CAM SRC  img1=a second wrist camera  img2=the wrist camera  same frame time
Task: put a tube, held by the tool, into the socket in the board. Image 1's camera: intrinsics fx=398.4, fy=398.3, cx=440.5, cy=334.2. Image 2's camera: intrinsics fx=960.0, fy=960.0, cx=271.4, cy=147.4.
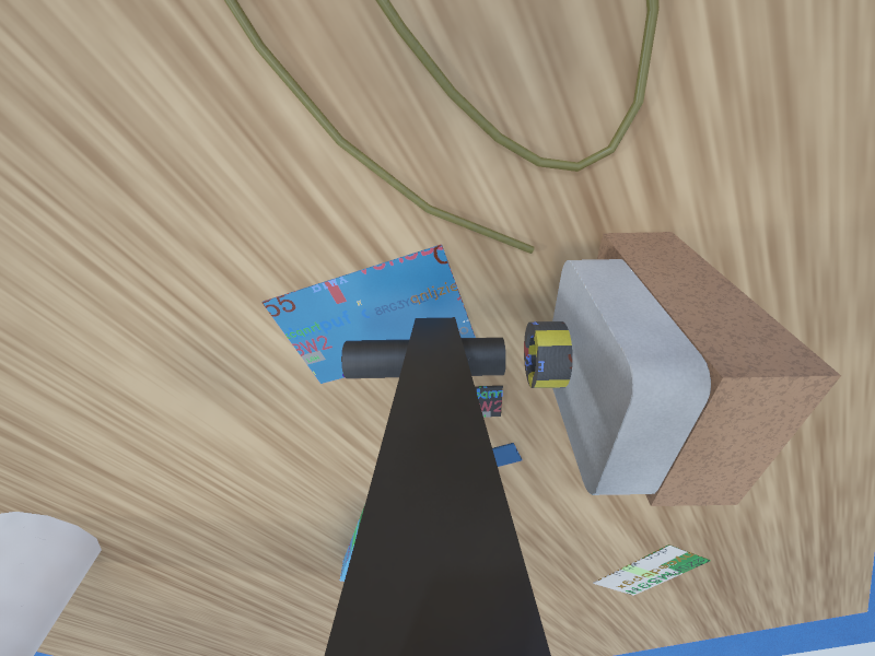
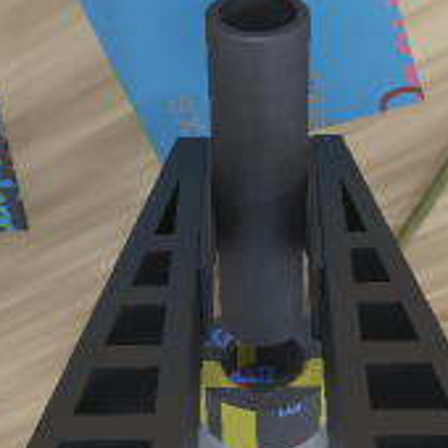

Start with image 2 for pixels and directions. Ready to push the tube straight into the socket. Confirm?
Yes. It's lined up and straight, so push it straight in.

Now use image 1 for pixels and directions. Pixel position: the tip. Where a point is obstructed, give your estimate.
[502, 356]

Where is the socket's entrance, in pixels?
[530, 354]

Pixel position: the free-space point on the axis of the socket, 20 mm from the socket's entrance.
[479, 355]

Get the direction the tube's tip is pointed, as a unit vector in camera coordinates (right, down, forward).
[1.00, -0.02, 0.01]

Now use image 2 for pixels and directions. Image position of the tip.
[261, 314]

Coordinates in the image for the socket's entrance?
[262, 354]

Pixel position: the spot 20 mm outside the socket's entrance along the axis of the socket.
[261, 276]

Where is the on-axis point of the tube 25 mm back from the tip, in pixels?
[260, 208]

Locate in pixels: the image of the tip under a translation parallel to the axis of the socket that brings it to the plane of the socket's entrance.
[262, 355]

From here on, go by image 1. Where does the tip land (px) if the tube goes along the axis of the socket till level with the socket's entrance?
[530, 355]
